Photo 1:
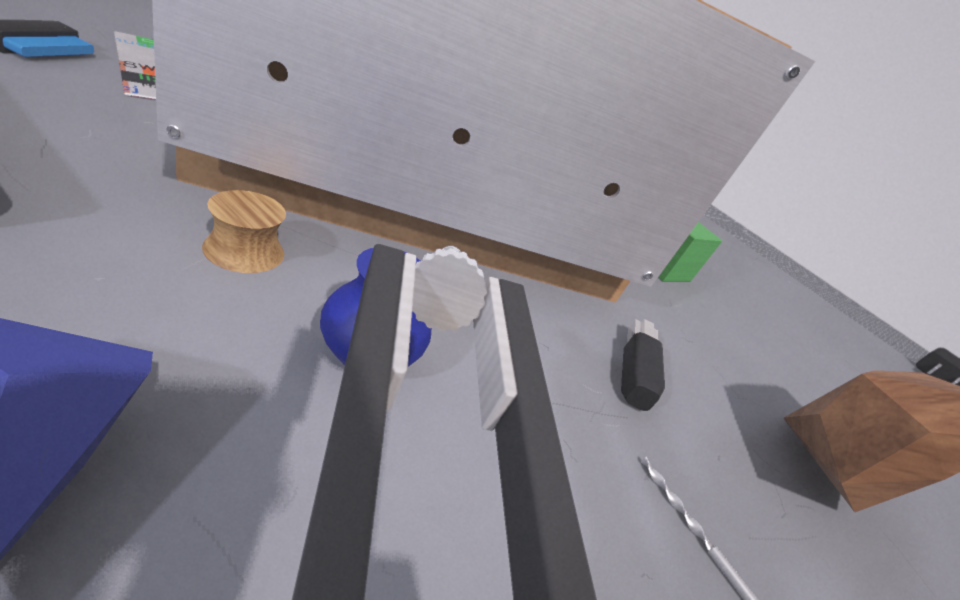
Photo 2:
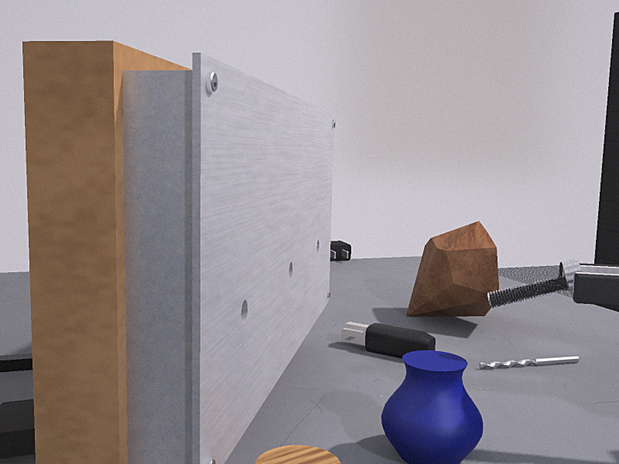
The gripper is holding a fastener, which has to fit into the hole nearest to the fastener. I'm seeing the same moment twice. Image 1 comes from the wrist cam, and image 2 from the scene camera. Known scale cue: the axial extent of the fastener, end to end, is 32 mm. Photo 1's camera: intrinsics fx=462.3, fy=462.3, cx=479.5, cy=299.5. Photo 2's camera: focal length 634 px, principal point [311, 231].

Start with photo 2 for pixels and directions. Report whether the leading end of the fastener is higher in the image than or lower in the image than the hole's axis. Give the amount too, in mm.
6.6 mm lower
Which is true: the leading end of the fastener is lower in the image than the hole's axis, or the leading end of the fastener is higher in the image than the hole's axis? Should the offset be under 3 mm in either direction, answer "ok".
Lower
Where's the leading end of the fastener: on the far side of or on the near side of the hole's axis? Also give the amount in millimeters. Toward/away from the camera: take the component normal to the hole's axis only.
1.9 mm to the near side
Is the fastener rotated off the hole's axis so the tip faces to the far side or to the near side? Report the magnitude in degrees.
13 deg to the far side
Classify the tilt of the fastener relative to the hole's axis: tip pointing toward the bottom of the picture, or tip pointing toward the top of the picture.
Down
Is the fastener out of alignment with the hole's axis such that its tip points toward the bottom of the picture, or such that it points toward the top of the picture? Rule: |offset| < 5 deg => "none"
Down
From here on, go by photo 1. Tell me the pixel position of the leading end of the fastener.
[450, 257]
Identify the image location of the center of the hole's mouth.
[461, 137]
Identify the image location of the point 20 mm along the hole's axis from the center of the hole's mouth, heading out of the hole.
[463, 157]
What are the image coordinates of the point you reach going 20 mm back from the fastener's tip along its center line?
[448, 277]
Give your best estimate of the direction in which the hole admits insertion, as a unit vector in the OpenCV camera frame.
[-0.06, -0.62, 0.79]
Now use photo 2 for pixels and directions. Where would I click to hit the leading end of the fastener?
[489, 300]
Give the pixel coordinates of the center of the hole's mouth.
[290, 270]
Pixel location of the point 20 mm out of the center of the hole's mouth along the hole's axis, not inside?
[343, 273]
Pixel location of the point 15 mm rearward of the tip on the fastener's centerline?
[532, 290]
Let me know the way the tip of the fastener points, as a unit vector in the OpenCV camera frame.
[-0.90, 0.27, 0.34]
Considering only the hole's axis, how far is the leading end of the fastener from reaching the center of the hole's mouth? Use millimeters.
73.0 mm
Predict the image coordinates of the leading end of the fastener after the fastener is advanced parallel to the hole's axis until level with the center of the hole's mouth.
[288, 288]
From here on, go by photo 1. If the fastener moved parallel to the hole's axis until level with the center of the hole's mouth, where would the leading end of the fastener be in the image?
[447, 149]
